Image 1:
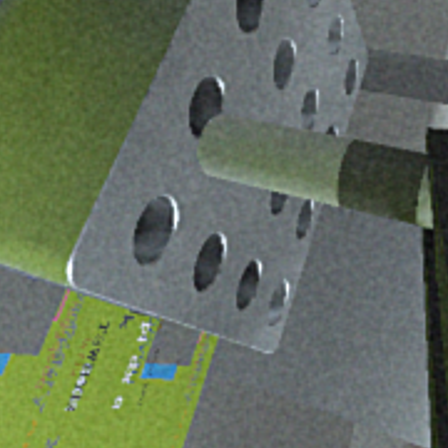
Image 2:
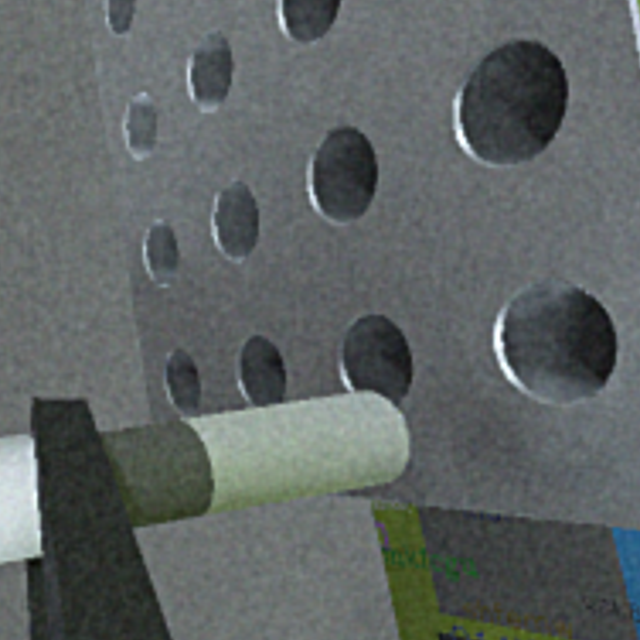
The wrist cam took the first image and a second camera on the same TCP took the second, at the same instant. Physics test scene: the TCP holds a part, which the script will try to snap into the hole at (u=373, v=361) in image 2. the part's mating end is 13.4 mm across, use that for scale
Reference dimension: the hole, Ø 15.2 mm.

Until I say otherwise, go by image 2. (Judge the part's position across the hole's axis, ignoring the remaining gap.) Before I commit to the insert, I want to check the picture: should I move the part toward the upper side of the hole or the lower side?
Move it toward the upper side in the picture.
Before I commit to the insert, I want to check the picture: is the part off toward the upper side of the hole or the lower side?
It's off toward the lower side in the picture.
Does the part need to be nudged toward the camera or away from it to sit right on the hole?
Away from it
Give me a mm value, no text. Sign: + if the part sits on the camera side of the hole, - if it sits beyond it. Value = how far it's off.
11
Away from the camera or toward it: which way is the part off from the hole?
toward
